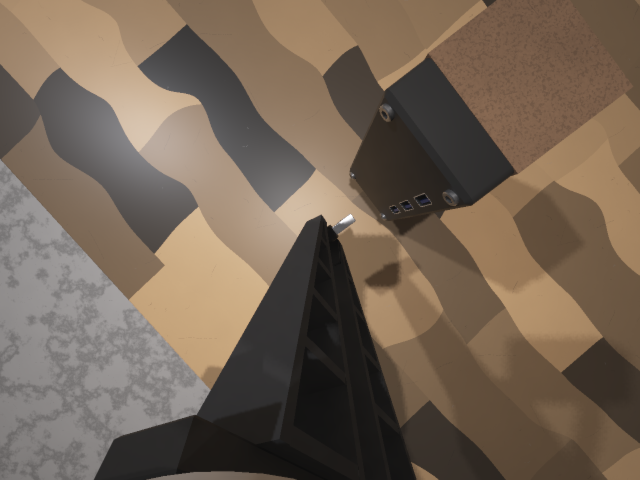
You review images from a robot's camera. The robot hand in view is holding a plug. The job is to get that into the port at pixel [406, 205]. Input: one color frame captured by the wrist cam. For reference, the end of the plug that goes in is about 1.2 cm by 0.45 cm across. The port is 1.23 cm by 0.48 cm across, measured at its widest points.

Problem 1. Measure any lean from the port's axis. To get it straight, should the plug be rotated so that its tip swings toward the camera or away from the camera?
Away from the camera

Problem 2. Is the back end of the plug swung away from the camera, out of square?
Yes

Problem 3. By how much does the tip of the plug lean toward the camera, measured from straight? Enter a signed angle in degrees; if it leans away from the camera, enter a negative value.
6°

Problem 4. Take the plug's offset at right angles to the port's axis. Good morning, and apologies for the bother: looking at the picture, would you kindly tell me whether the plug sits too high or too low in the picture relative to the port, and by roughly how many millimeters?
Too high, by 12 mm

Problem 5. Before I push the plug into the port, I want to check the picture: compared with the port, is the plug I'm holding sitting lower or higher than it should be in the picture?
higher

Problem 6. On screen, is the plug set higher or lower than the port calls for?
higher

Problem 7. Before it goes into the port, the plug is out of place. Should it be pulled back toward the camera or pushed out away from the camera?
Pulled back

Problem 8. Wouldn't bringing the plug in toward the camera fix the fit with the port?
Yes

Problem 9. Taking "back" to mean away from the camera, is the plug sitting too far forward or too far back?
too far back
